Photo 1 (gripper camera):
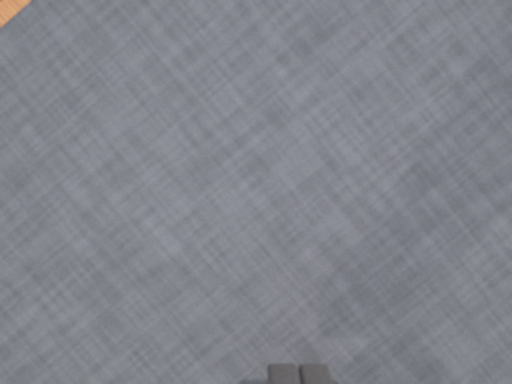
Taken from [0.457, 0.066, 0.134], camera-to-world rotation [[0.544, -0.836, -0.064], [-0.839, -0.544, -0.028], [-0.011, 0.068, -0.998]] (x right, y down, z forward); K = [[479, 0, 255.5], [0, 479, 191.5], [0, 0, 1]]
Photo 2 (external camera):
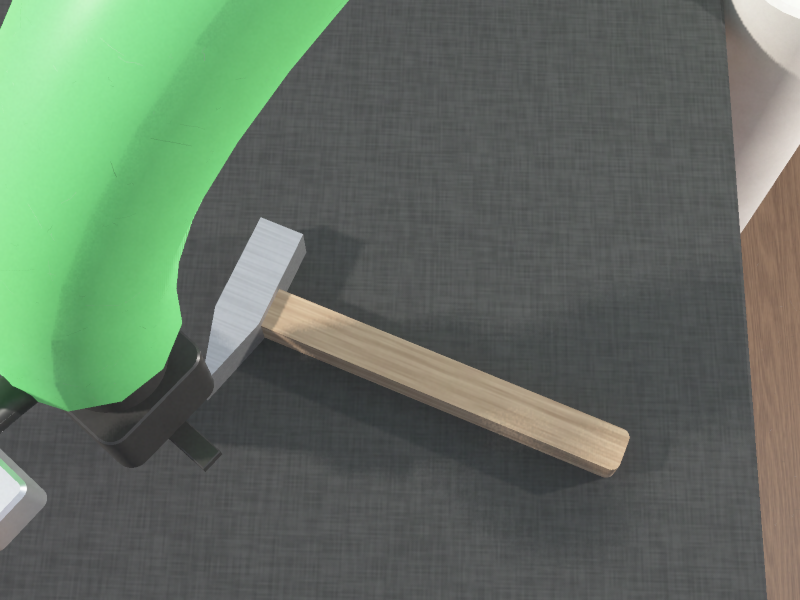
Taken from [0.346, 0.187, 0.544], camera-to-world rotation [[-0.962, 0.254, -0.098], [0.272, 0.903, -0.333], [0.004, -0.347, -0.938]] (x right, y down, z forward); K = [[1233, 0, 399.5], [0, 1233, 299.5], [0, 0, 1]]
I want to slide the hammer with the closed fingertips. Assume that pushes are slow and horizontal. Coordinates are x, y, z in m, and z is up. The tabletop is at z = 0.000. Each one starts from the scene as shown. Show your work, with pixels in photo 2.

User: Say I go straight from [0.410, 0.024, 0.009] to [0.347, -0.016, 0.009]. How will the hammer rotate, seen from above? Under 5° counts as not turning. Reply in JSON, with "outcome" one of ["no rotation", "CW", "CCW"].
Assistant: Center of mass: [274, 307]
Path: [158, 423] to [273, 304]
Looking along the push, its line passes 0.002 m left of the center of mass.
The fingertip meets that side 55° from head-on, so it slides along it, and the force ends up right of the center of mass.
That turns it counterclockwise.
Answer: {"outcome": "CCW"}

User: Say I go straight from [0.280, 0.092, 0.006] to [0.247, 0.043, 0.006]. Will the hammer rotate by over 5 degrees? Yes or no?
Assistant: Center of mass: [274, 307]
Path: [481, 490] to [519, 369]
Looking along the push, its line passes 0.115 m right of the center of mass.
Pushing on the right turns it counterclockwise.
Answer: Yes

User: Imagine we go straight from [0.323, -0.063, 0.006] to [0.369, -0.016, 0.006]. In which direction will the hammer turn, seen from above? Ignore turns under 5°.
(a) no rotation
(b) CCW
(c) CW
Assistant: Center of mass: [274, 307]
Path: [300, 206] to [228, 319]
Looking along the push, its line passes 0.017 m right of the center of mass.
Pushing on the right turns it counterclockwise.
Answer: b

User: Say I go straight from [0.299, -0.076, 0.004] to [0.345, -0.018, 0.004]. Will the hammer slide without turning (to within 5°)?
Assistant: Center of mass: [274, 307]
Path: [342, 172] to [277, 303]
Looking along the push, its line passes 0.001 m right of the center of mass.
That leaves almost no lever to turn it.
Answer: Yes
